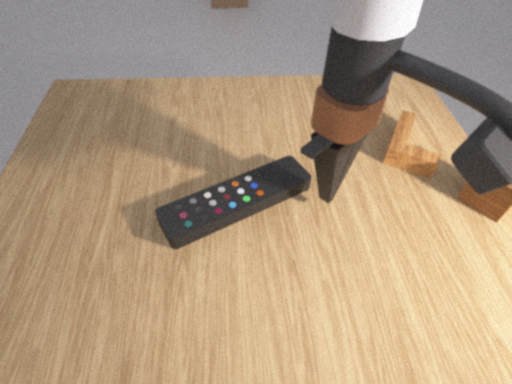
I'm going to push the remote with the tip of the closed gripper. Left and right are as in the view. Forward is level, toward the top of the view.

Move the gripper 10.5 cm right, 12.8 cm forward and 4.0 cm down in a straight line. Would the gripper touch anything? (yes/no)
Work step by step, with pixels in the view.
Path of the gripper's tip: (325, 199) to (385, 149)
Height above the table: 1.2 cm to -2.8 cm
After 5.2 cm, a finger hits the table at (351, 183).
Answer: yes
